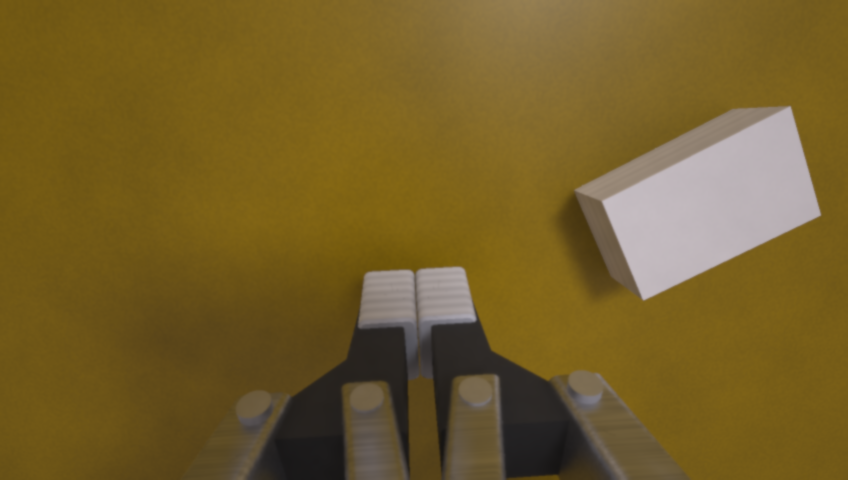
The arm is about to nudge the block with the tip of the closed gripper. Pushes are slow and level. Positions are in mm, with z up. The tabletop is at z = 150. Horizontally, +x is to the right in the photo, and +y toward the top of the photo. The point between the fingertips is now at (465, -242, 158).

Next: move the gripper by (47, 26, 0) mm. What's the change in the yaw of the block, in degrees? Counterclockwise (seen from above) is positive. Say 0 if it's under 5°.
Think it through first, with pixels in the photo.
The push goes from (416, 298) to (648, 175).
In the photo, it goes mostly right.
The center of mass is at (689, 202).
The push's line passes above the center of mass.
Pushing right, above the center of mass, turns it clockwise.
Answer: -29

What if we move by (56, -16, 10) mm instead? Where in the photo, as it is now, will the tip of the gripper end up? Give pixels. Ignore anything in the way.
(693, 384)
